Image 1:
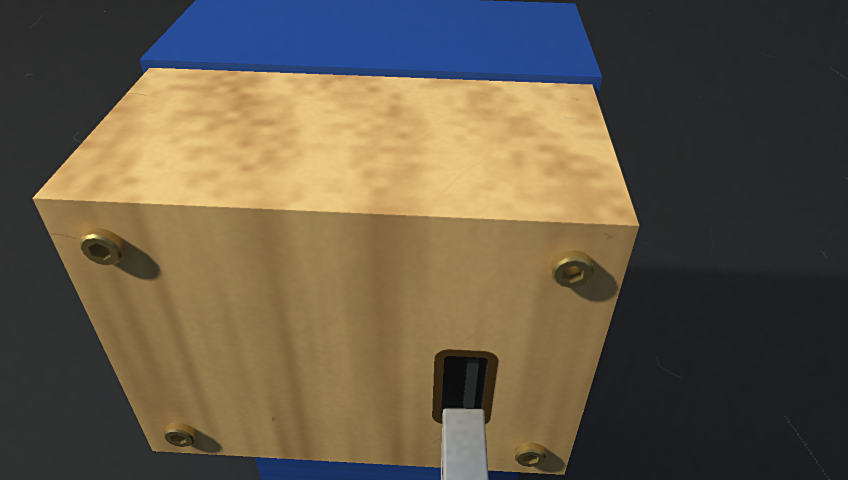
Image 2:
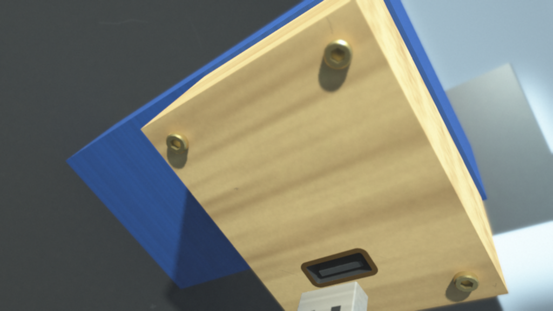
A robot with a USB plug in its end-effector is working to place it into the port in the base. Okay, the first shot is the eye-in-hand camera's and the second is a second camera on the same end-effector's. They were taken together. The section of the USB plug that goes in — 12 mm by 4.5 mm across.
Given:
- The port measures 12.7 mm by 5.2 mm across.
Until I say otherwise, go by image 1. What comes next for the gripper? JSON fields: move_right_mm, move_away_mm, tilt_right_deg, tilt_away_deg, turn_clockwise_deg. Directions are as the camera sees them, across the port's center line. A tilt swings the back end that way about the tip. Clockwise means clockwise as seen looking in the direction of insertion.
{"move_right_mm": 0.2, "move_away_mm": 0.2, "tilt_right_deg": -2, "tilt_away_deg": -2, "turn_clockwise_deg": 1}
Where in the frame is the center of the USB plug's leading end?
(461, 436)
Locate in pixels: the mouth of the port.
(463, 389)
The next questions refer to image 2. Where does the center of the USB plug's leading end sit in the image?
(333, 294)
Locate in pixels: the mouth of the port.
(338, 268)
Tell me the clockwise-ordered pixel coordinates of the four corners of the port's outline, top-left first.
(305, 266), (360, 251), (373, 270), (317, 284)
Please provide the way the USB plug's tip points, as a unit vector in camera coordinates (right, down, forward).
[0.27, -0.55, 0.79]
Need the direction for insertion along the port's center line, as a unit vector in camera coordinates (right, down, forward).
[0.26, -0.50, 0.82]
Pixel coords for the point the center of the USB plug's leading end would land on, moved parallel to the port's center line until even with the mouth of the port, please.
(338, 267)
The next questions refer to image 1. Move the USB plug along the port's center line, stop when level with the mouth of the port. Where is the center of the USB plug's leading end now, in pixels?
(461, 388)
